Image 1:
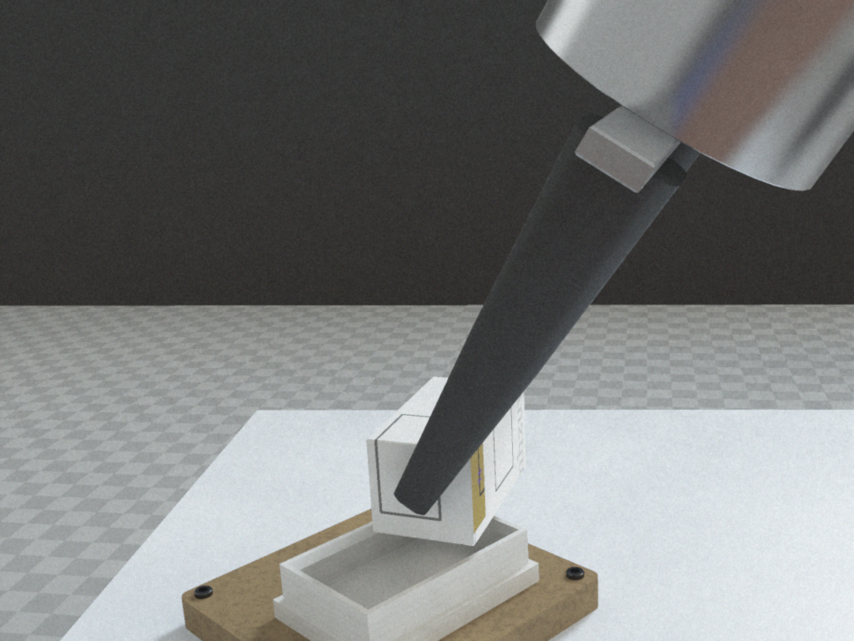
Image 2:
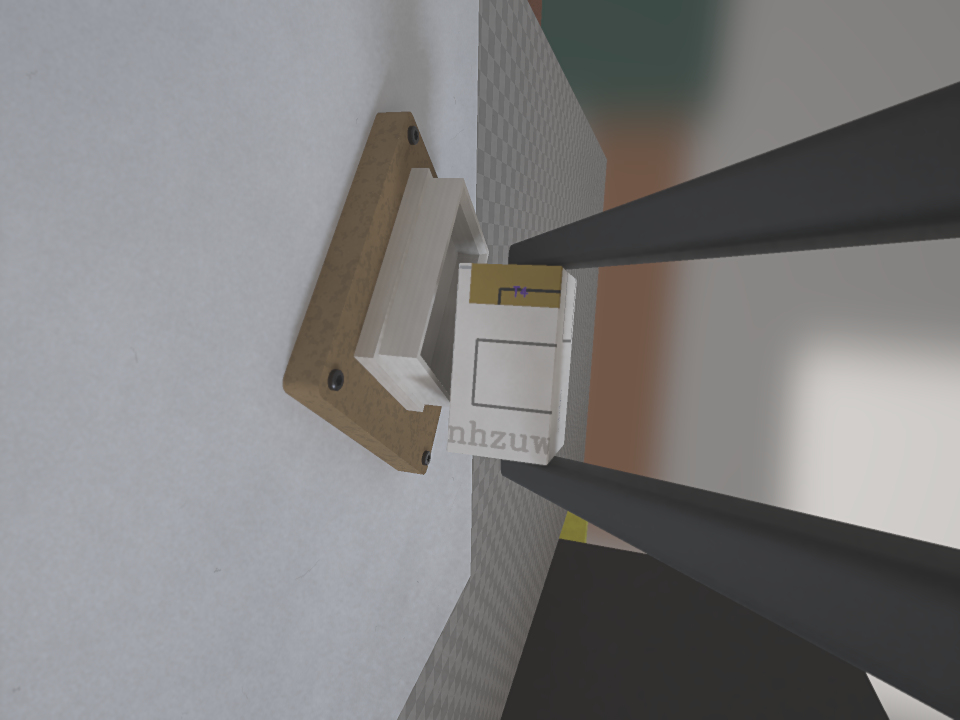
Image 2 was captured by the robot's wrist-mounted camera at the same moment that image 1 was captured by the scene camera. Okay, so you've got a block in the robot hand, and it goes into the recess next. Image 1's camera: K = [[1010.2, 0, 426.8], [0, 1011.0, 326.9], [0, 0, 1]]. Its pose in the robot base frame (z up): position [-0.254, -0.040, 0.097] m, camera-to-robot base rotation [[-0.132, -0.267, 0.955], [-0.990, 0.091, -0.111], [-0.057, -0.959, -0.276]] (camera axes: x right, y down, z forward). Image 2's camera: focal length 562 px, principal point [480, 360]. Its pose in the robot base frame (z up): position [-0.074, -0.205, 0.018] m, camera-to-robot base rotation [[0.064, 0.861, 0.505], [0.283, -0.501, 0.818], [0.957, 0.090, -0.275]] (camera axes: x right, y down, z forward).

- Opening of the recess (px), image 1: [405, 546]

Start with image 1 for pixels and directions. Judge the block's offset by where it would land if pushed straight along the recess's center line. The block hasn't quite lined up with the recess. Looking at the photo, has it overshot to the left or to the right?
It has overshot to the right.

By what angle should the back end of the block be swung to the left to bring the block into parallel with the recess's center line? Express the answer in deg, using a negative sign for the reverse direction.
0

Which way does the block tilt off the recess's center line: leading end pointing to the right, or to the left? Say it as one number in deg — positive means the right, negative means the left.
0

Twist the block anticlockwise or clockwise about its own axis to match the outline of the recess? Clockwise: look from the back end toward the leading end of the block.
Clockwise
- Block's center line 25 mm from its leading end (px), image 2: [556, 364]
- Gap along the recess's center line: 7 mm
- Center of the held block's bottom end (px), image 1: [454, 498]

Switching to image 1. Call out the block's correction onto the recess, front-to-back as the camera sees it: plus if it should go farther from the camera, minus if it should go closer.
-13 mm
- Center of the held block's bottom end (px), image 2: [468, 356]
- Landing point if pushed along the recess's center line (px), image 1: [455, 521]
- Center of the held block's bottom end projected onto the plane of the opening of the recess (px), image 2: [445, 354]
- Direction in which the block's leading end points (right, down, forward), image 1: [0.05, 0.96, 0.29]
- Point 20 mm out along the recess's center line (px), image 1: [401, 479]
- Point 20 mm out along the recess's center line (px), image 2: [523, 300]
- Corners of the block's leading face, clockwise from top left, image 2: [458, 262], [488, 275], [477, 434], [446, 451]
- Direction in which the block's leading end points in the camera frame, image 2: [-0.96, -0.08, 0.28]
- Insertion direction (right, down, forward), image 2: [-0.96, -0.09, 0.28]
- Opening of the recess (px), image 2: [458, 296]
